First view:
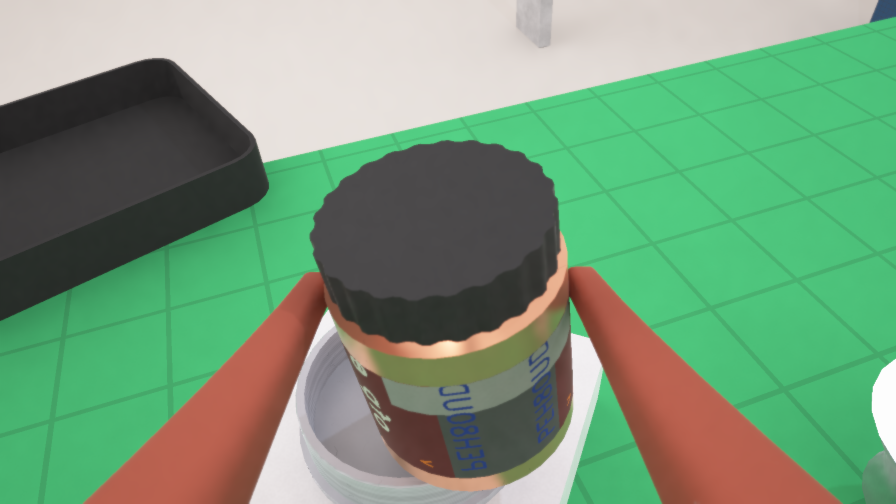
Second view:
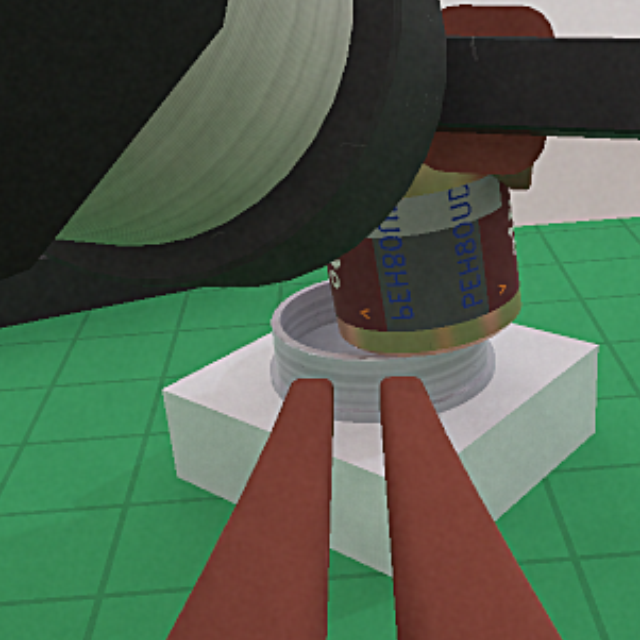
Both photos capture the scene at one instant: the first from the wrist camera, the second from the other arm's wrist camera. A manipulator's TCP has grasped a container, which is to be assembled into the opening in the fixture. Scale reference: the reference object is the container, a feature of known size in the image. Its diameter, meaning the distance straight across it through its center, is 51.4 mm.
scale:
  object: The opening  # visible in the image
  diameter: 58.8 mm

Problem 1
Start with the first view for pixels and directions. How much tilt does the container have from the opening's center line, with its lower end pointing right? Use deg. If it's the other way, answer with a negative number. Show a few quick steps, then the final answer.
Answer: Lower end at (474, 402)
50 mm back along its center line: (444, 265)
If it were straight, that would be at (469, 266)
The difference has a component of 24.3 px left
At about 4.74 px/mm, that's 24.3 / 4.74 = 5.1 mm
Its tail end leans asin(5.1 / 50) = 6° that way, so its lower end points right
Answer: 6
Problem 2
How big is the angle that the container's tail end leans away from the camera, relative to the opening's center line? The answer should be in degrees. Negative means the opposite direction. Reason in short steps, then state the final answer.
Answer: If it were straight, the container would be seen about 34° from end-on
It's seen about 35° from end-on
Its tail end leans 35 - 34 = 1° away from the camera, so its lower end points toward the camera
Answer: 1
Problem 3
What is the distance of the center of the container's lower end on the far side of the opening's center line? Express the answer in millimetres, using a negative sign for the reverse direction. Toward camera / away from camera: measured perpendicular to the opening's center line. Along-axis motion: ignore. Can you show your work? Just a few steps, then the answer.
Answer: The first view: lower end at (474, 402), opening at (409, 378)
The second view: lower end at (430, 320), opening at (378, 311)
Let g be the gap along the axis, d the offset away from the first view's camera, and s the offset to the right in the first view
s ≈ 16.9 mm
In the first view it looks -8.9 mm out along the axis: 0.59 g + 0.8 d - 0.06 s = -8.9
In the second view it looks -3.6 mm out along the axis: 0.92 g + 0.39 d - 0.08 s = -3.6
Solving: g = 2.5 mm, d = -11.7 mm
Answer: -11.7
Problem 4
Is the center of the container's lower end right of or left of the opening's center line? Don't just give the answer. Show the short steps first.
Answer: Lower end at (474, 402), opening at (409, 378)
Gap along the axis ≈ 2.6 mm
Pushed straight in, it lands at (475, 407)
Its miss has a component of 62.0 px right
Scale that way ≈ 3.67 px/mm
Offset = 62.0 / 3.67 = 16.9 mm
Answer: Right
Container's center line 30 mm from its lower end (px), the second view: (414, 218)
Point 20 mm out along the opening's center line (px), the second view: (374, 247)
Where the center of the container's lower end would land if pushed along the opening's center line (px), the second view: (430, 329)
